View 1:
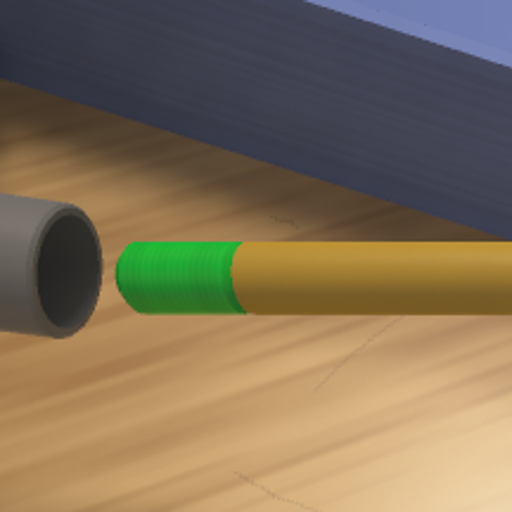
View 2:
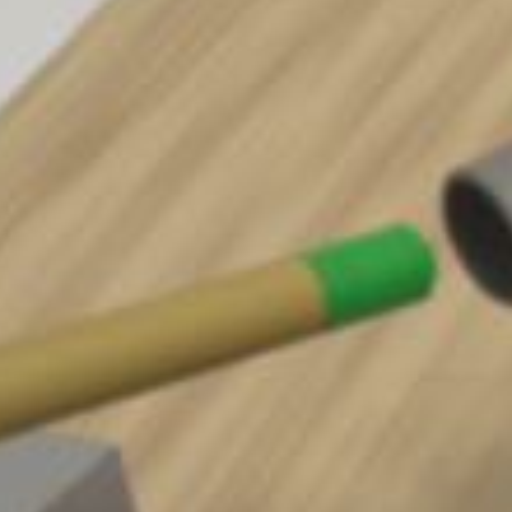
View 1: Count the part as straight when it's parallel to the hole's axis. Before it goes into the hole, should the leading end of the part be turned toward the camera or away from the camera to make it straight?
toward

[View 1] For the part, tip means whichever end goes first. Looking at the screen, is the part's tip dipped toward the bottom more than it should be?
Yes

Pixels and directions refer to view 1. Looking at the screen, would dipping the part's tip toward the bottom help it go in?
No

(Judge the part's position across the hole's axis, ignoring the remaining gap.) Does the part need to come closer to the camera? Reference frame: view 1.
No.

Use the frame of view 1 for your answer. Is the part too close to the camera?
Yes.

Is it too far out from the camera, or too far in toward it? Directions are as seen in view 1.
Too far in toward the camera, 1.2 mm.
